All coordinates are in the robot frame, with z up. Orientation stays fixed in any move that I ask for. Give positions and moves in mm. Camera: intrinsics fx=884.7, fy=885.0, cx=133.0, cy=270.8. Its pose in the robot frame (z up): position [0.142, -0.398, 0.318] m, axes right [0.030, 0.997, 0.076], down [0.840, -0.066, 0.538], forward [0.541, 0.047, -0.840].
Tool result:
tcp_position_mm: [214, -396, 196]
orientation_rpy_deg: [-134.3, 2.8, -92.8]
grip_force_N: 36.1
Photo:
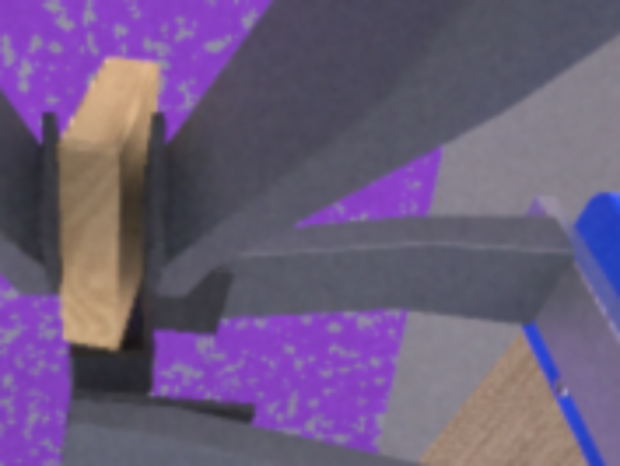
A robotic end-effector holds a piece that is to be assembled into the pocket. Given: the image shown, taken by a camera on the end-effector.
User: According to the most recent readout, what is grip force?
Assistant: 36.1 N
